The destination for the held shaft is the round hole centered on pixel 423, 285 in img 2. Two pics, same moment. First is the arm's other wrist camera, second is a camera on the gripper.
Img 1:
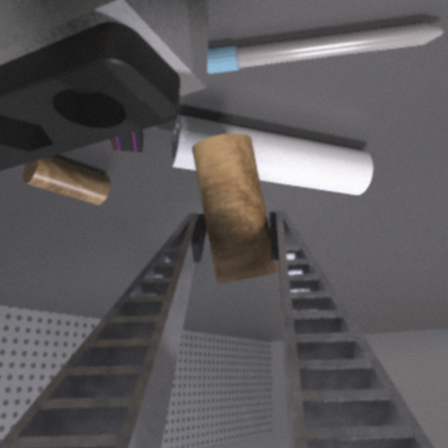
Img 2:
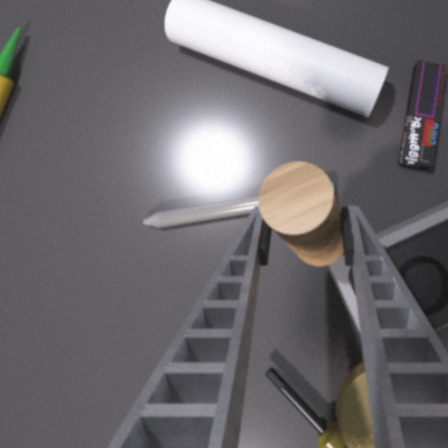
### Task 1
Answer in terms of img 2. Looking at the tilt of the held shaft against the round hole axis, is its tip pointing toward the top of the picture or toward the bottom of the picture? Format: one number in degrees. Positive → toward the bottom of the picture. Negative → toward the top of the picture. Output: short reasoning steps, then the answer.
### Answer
Tip at [319, 237]
30 mm back along its center line: [306, 215]
If it were straight, that would be at [322, 237]
The difference has a component of 21.6 px toward the top of the picture
At about 3.16 px/mm, that's 21.6 / 3.16 = 6.8 mm
Its back end leans asin(6.8 / 30) = 13° that way, so its tip points toward the bottom of the picture
Final answer: +13

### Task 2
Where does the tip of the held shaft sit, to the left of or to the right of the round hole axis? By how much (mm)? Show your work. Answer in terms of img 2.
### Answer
Tip at [319, 237], round hole at [423, 285]
Gap along the axis ≈ 3.3 mm
Pushed straight in, it lands at [319, 237]
Its miss has a component of 103.0 px to the left
Scale that way ≈ 2.53 px/mm
Offset = 103.0 / 2.53 = 40.7 mm
Final answer: left, 40.7 mm

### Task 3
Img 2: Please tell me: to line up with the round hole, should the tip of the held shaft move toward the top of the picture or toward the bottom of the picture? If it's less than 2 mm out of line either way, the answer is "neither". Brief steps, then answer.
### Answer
Tip at [319, 237], round hole at [423, 285]
Gap along the axis ≈ 3.3 mm
Pushed straight in, it lands at [319, 237]
Its miss has a component of 47.5 px toward the top of the picture
Scale that way ≈ 2.62 px/mm
Offset = 47.5 / 2.62 = 18.1 mm
Final answer: down

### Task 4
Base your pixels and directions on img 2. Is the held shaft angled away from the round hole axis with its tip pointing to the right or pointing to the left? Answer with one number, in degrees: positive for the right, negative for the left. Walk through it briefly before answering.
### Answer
Tip at [319, 237]
30 mm back along its center line: [306, 215]
If it were straight, that would be at [322, 237]
The difference has a component of 16.2 px to the left
At about 3.11 px/mm, that's 16.2 / 3.11 = 5.2 mm
Its back end leans asin(5.2 / 30) = 10° that way, so its tip points to the right
Final answer: +10
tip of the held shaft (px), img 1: [221, 144]
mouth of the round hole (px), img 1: [90, 109]
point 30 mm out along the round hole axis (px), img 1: [79, 195]
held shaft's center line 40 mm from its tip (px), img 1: [243, 253]
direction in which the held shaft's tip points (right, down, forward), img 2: [0.17, 0.42, 0.89]
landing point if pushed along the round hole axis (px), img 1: [222, 136]
